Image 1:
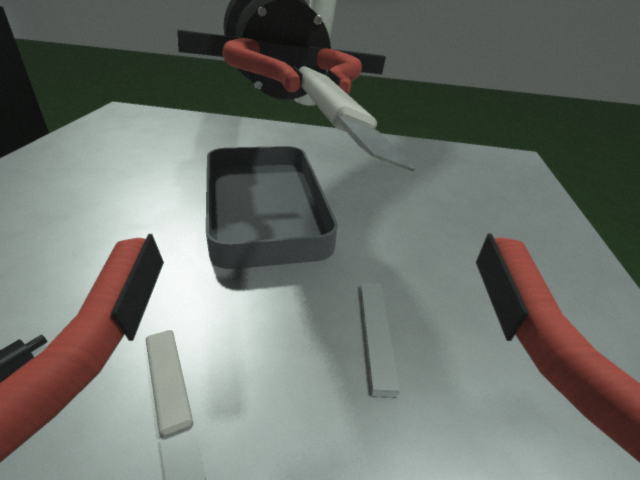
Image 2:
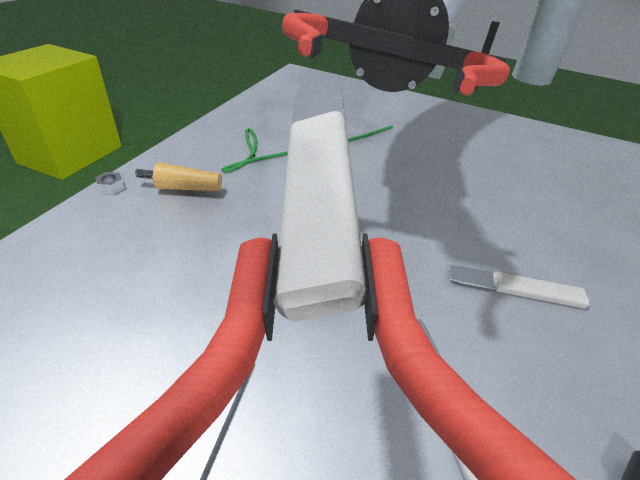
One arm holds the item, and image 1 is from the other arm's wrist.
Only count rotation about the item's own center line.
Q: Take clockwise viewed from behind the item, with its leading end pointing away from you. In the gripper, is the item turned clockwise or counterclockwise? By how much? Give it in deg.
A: counterclockwise, 16°
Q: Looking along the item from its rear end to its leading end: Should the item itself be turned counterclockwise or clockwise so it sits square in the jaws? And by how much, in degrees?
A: clockwise, 16°
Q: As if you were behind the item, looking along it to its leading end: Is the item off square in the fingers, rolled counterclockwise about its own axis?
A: yes
